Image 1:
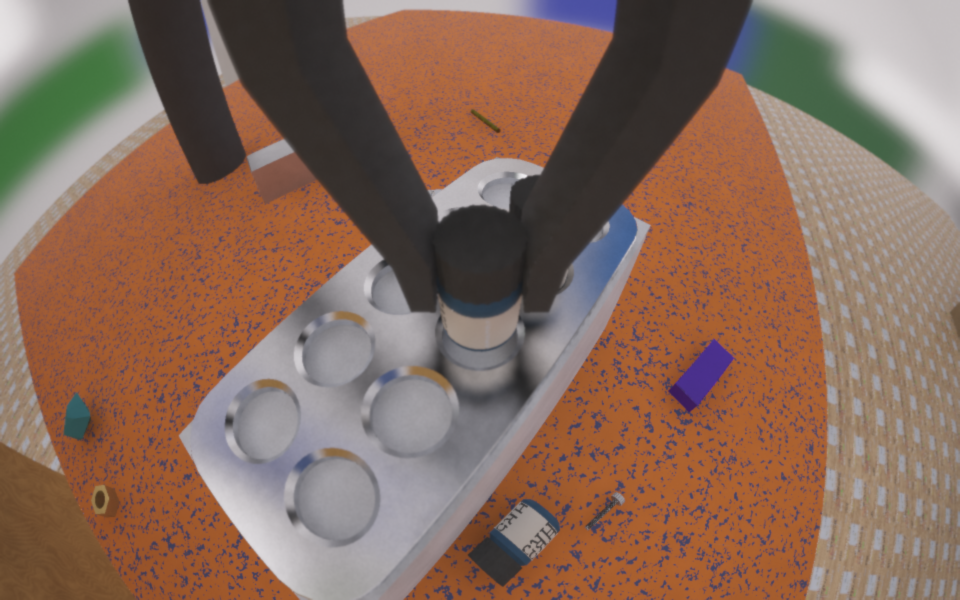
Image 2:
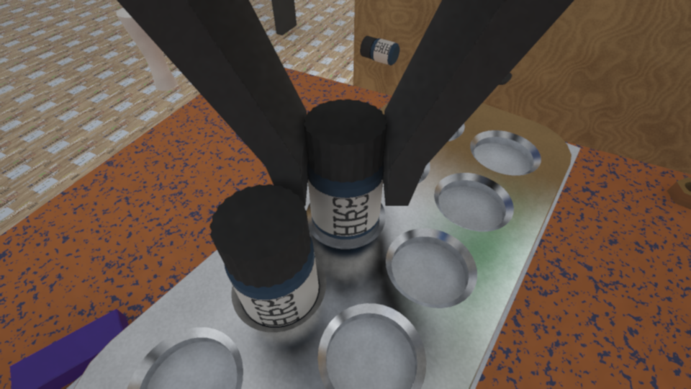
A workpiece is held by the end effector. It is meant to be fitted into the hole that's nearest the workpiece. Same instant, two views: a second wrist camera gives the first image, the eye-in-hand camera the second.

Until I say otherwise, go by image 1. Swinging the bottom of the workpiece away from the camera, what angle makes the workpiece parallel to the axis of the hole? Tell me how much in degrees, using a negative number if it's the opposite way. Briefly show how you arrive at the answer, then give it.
If it were straight, the workpiece would be seen about 34° from end-on
It's seen about 31° from end-on
Its upper end leans 34 - 31 = 3° closer to the camera, so its bottom points farther from the camera
=> -3

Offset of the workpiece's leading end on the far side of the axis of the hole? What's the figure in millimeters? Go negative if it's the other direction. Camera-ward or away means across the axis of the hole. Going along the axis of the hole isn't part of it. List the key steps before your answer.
Image 1: bottom at [479, 321], hole at [479, 330]
Image 2: bottom at [345, 216], hole at [345, 214]
Let g be the gap along the axis, d the offset away from image 1's camera, and s the offset to the right in image 1
s ≈ 0.0 mm
In image 1 it looks 2.8 mm out along the axis: 0.54 g + 0.84 d = 2.8
In image 2 it looks -0.5 mm out along the axis: 0.62 g - 0.78 d = -0.5
Solving: g = 1.9 mm, d = 2.1 mm
=> 2.1
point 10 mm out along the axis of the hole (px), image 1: [479, 311]
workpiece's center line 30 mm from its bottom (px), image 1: [480, 257]
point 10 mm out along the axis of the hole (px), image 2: [345, 195]
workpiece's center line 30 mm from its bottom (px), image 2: [345, 143]
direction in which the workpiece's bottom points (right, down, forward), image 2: [0.00, 0.71, 0.71]
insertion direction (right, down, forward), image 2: [0.00, 0.66, 0.75]
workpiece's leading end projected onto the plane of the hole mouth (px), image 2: [345, 219]
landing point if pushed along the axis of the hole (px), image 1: [479, 324]

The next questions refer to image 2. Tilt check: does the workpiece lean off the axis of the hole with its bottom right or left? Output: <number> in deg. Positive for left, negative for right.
0

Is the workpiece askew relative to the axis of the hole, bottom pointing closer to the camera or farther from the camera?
closer
